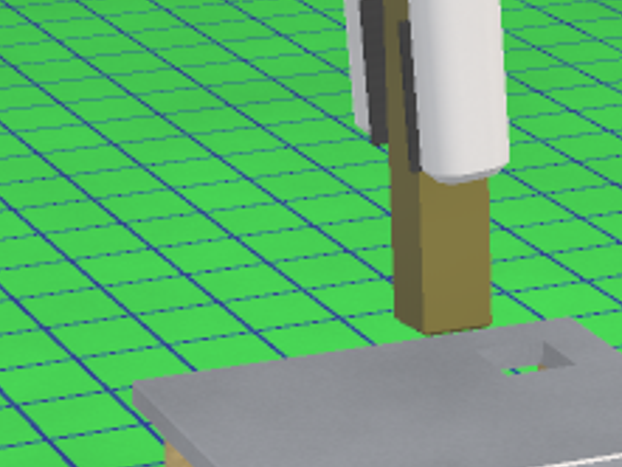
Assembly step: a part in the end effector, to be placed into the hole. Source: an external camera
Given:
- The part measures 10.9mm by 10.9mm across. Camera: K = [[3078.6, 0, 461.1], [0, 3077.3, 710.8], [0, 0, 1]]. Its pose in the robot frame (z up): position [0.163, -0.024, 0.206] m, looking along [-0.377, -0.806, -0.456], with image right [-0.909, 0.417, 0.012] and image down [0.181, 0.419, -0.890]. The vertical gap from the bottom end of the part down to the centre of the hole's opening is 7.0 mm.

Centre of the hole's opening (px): (525, 357)
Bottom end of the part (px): (443, 324)
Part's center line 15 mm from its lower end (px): (440, 224)
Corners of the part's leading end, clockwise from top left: (400, 321), (459, 313), (486, 327), (426, 336)
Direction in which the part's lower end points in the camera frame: [0.03, 0.93, 0.37]
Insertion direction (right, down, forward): [-0.01, 0.89, 0.46]
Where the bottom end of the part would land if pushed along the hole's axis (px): (442, 369)

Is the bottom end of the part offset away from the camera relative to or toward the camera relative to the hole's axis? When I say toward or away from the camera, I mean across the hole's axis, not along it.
Toward

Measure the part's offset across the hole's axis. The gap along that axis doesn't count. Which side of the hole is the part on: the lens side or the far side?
the lens side

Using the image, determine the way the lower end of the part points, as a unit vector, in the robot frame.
[0.01, 0.10, -0.99]

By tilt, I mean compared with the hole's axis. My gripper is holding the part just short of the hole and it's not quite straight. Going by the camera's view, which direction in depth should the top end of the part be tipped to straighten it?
Toward the camera

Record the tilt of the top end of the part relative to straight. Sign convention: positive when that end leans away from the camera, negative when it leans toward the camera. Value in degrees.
5.5°

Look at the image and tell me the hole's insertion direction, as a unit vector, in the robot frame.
[0.00, 0.00, -1.00]

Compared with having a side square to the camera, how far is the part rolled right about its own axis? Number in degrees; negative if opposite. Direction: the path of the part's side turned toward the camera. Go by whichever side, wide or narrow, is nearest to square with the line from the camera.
23.9
